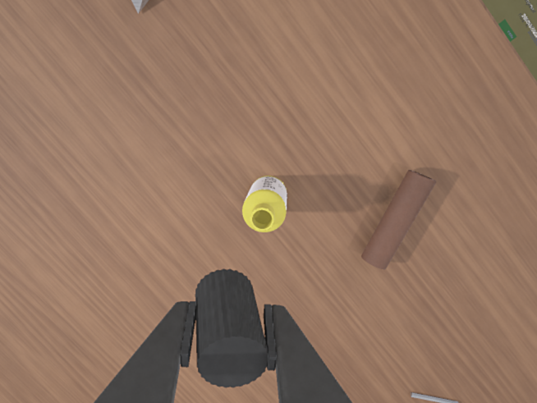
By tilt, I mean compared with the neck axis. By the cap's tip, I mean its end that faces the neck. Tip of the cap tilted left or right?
Left
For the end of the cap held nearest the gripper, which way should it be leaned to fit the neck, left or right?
left
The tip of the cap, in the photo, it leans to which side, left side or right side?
left
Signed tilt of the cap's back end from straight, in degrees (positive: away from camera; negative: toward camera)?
+7°
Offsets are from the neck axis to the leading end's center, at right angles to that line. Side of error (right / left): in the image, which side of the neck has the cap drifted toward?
Left
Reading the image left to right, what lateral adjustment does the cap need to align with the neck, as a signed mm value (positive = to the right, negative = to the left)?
+6 mm
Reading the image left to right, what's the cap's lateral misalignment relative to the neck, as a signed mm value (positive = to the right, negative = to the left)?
-6 mm
